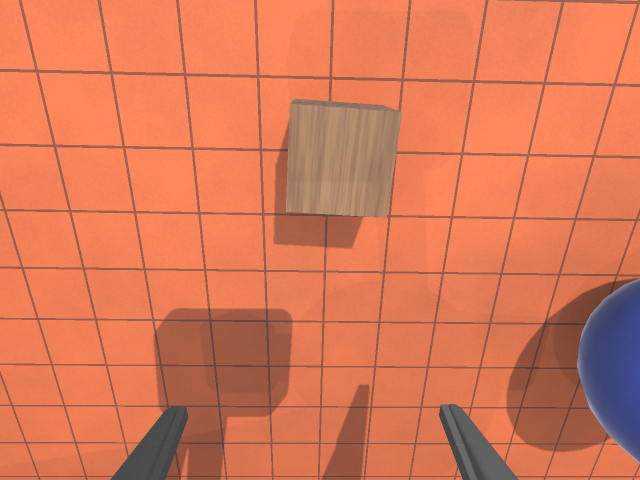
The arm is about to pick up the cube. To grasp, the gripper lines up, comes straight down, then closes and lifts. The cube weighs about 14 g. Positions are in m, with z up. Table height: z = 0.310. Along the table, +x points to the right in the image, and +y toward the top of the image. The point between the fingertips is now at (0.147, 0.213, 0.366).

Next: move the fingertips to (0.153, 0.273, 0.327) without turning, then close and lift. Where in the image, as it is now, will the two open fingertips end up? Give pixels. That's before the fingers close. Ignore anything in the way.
(222, 147) and (443, 147)

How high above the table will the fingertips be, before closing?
0.017 m

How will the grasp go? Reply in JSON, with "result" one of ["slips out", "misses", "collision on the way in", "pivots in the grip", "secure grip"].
{"result": "secure grip"}
